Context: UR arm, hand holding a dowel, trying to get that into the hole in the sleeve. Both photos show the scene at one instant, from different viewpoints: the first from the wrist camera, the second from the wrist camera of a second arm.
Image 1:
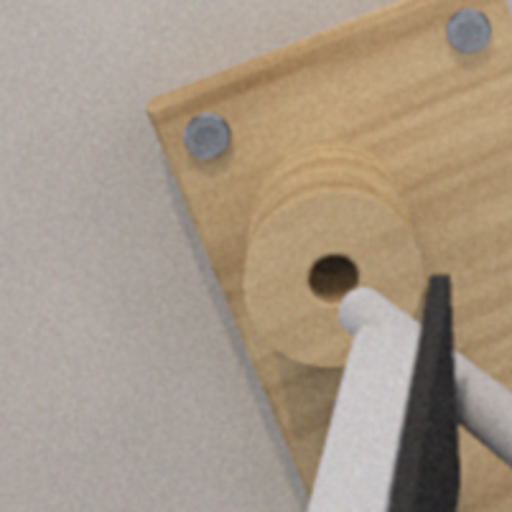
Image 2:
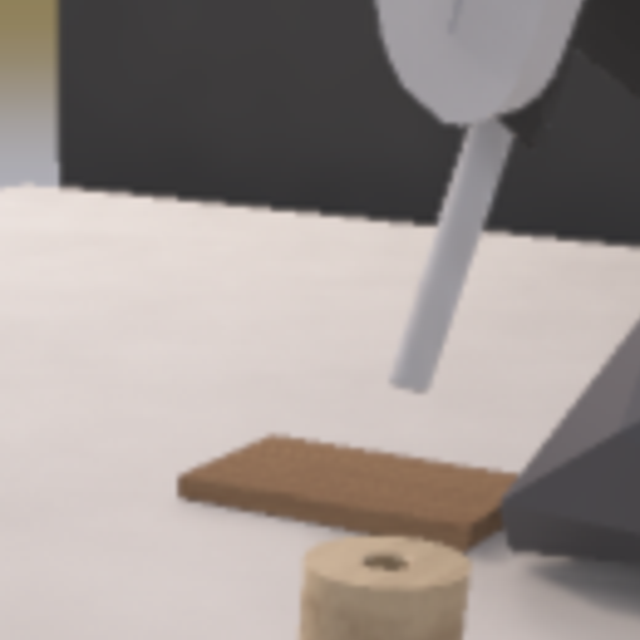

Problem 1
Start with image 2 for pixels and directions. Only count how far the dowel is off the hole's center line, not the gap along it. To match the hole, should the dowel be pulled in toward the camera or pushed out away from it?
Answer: Pulled in

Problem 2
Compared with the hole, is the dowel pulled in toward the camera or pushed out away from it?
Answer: Pushed out

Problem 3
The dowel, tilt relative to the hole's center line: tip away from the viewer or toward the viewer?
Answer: toward

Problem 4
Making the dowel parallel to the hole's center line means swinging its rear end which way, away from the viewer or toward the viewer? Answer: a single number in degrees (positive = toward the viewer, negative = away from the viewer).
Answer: 11

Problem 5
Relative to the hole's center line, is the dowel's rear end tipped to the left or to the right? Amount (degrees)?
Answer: 13° right

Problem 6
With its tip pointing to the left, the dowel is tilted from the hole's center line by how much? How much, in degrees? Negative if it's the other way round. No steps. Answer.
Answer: 13
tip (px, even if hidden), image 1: [359, 309]
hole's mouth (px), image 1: [333, 279]
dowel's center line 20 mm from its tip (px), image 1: [435, 370]
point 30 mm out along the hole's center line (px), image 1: [339, 365]
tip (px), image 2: [406, 390]
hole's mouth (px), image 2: [387, 561]
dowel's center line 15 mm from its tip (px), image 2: [454, 244]
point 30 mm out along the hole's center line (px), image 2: [412, 276]
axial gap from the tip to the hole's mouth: 18 mm
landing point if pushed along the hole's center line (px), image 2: [392, 554]
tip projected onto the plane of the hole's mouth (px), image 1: [354, 263]
